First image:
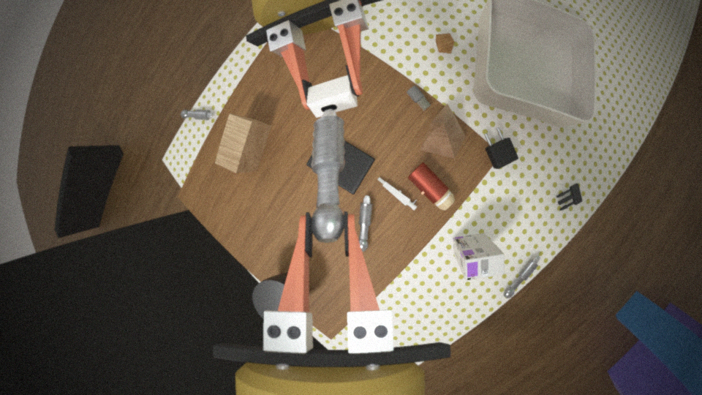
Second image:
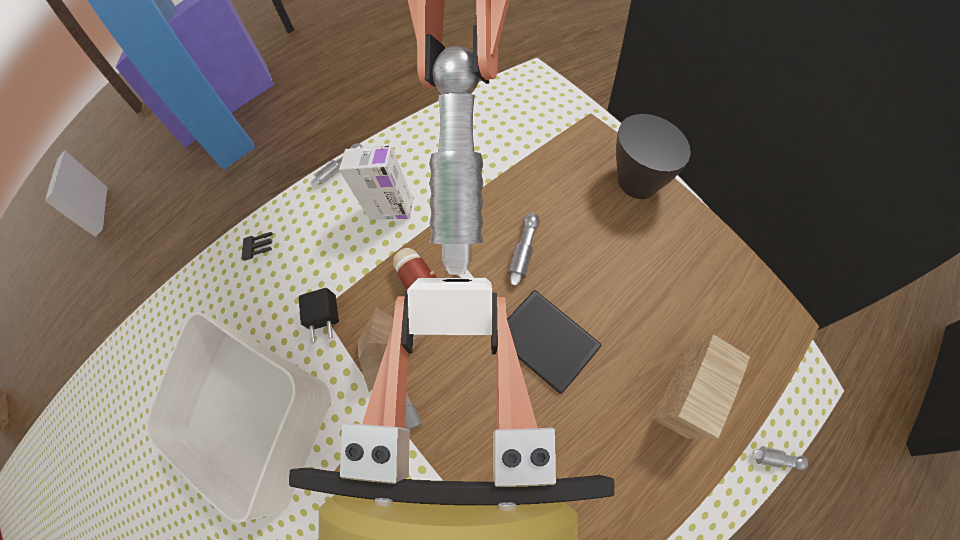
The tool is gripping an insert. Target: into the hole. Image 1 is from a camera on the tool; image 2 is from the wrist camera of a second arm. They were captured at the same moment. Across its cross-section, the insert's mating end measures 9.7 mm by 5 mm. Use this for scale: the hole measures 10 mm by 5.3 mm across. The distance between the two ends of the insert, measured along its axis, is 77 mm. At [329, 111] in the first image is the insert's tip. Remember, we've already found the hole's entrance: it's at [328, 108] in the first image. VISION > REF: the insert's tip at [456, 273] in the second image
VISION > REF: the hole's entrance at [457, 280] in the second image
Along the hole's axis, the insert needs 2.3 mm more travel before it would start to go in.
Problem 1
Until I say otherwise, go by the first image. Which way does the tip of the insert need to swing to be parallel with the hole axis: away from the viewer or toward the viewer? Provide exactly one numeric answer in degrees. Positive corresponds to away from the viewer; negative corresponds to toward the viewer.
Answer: 0
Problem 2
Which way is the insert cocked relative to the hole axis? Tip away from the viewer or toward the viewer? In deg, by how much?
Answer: 0 degrees
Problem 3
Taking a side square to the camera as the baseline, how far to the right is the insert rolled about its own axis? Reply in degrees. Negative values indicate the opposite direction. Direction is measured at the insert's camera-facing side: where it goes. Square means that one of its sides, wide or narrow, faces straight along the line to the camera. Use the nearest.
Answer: -25
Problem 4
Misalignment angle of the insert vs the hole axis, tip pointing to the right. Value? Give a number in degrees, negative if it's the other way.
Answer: 0
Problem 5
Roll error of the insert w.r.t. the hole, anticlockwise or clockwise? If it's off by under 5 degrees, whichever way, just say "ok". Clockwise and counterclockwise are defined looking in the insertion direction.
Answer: ok
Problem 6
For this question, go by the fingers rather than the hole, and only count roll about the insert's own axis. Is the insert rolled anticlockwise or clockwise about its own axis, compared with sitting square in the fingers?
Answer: Anticlockwise
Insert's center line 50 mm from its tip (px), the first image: [327, 187]
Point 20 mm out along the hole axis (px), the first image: [328, 134]
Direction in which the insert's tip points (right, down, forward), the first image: [-0.03, -0.90, 0.42]
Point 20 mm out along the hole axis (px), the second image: [456, 220]
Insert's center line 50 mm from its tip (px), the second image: [456, 123]
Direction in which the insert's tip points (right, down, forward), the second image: [0.00, 0.99, 0.15]
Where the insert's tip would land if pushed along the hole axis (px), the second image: [456, 280]
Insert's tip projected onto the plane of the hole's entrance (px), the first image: [329, 108]
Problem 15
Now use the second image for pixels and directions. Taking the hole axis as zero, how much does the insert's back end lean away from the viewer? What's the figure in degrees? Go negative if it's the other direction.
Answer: 0
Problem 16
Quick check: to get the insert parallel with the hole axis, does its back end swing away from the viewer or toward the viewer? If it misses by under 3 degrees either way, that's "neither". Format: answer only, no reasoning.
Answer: neither
